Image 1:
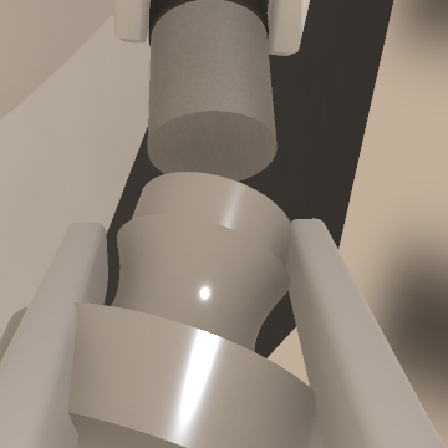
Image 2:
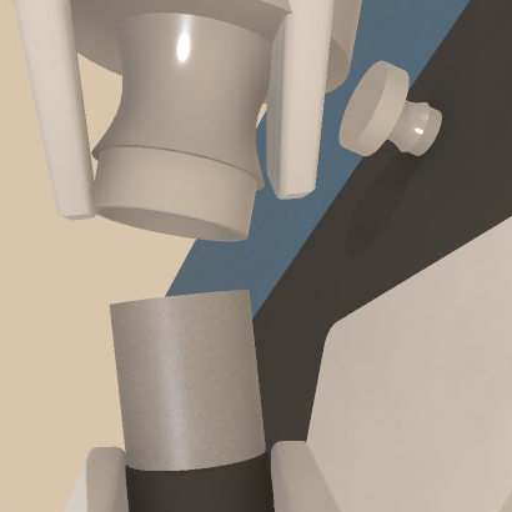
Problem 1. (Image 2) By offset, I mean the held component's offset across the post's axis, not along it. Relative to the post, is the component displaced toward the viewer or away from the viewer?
Away from the viewer
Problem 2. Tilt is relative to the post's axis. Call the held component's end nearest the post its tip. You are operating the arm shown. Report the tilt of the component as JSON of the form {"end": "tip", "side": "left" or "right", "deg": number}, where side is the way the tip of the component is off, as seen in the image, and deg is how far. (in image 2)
{"end": "tip", "side": "left", "deg": 16.3}
